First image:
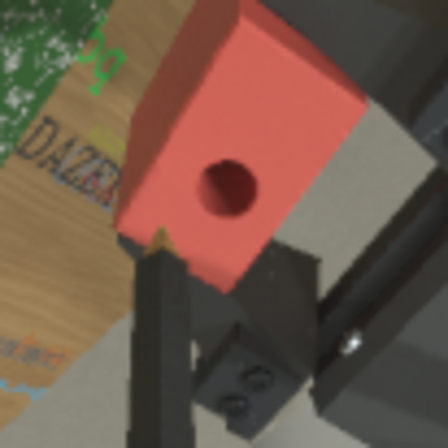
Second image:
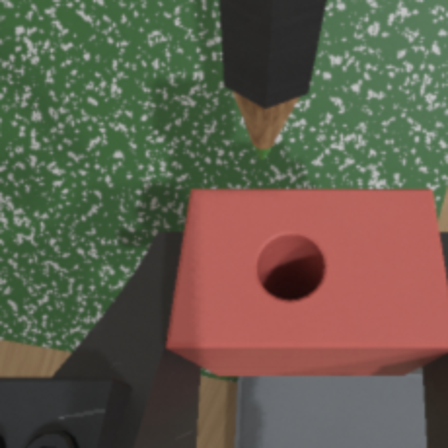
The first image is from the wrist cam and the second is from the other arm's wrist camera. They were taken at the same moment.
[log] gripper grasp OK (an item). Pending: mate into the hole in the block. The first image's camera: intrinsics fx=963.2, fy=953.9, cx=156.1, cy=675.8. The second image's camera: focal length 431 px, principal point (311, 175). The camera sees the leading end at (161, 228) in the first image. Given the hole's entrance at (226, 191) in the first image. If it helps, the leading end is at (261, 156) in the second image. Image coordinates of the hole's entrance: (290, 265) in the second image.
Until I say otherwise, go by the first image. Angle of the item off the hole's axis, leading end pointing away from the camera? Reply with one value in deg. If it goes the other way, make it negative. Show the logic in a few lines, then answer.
If it were straight, the item would be seen about 32° from end-on
It's seen about 25° from end-on
Its rear end leans 32 - 25 = 7° towards the camera, so its leading end points away from the camera
Final answer: 7
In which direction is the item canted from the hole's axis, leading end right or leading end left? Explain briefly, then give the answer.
Leading end at (161, 228)
50 mm back along its center line: (161, 405)
If it were straight, that would be at (134, 439)
The difference has a component of 23.8 px right
At about 7.54 px/mm, that's 23.8 / 7.54 = 3.2 mm
Its rear end leans asin(3.2 / 50) = 4° that way, so its leading end points left
Final answer: Left
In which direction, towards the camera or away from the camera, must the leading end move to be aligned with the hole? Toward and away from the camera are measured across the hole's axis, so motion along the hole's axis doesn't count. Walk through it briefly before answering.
The first image: leading end at (161, 228), hole at (226, 191)
The second image: leading end at (261, 156), hole at (290, 265)
Let g be the gap along the axis, d the offset away from the first image's camera, and s the offset to the right in the first image
s ≈ -10.2 mm
In the first image it looks 6.0 mm out along the axis: 0.49 g + 0.87 d + 0.05 s = 6.0
In the second image it looks -1.9 mm across the axis (right is positive): -0.95 d + 0.31 s = -1.9
Solving: g = 15.6 mm, d = -1.3 mm
Final answer: Away
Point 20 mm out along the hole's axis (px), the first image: (221, 258)
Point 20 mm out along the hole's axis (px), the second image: (283, 207)
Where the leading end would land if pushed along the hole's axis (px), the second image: (271, 207)
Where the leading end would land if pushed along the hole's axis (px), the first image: (168, 177)
